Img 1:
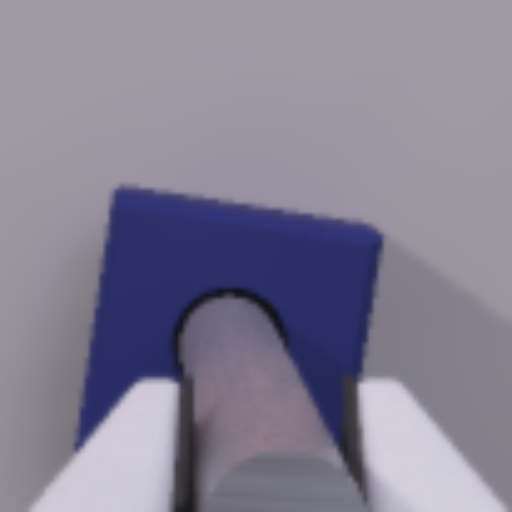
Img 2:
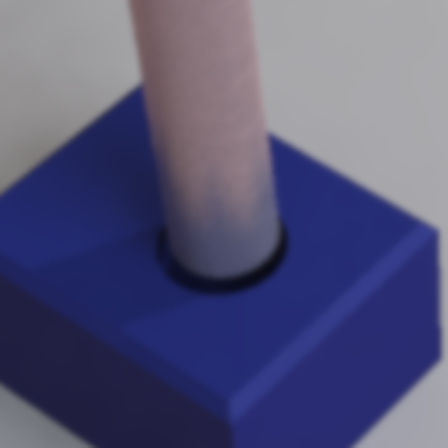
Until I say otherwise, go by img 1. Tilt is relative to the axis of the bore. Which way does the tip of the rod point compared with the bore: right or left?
Left
